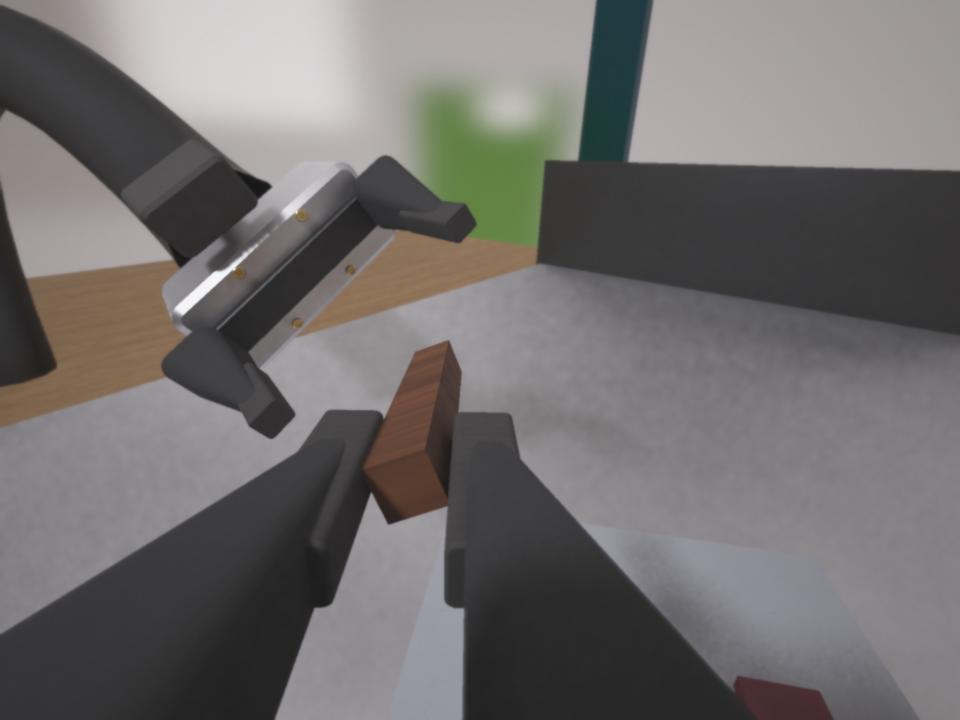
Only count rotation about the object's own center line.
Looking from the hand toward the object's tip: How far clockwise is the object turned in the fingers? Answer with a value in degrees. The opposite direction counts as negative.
-21.7
